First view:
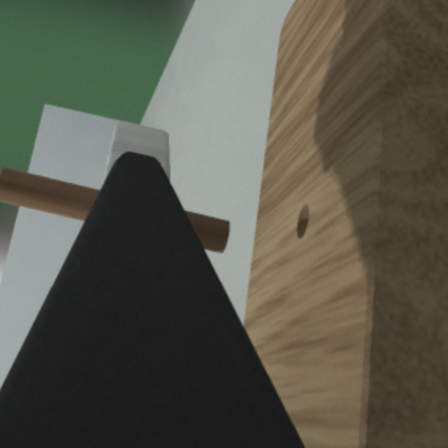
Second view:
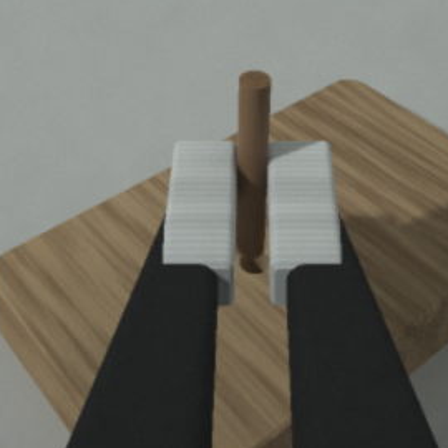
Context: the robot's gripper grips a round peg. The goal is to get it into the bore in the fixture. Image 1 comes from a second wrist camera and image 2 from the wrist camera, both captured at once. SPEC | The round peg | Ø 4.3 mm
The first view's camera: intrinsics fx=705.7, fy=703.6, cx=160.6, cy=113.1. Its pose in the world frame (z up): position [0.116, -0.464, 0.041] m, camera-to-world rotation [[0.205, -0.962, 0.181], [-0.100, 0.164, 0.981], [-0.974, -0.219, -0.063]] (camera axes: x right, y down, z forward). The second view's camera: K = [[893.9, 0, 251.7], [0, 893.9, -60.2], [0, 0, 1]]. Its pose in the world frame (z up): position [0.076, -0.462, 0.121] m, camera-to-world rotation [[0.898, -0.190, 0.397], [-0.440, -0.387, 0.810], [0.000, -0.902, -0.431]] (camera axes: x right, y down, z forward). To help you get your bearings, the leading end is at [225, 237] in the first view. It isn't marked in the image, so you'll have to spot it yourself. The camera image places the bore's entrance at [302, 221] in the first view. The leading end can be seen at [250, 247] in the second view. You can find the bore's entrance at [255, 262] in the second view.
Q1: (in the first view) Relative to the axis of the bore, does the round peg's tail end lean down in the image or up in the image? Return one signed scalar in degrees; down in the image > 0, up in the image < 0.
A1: -1.2
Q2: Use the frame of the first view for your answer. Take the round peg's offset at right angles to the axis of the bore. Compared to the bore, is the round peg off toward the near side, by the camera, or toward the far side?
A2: Toward the near side, 8.2 mm.
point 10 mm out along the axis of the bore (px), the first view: [235, 206]
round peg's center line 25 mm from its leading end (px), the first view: [35, 192]
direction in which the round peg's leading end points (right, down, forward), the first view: [0.97, 0.24, 0.07]
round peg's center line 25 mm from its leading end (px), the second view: [254, 108]
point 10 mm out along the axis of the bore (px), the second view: [255, 214]
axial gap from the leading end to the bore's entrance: 12.1 mm
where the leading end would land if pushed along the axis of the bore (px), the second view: [250, 307]
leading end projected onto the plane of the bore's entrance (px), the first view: [314, 256]
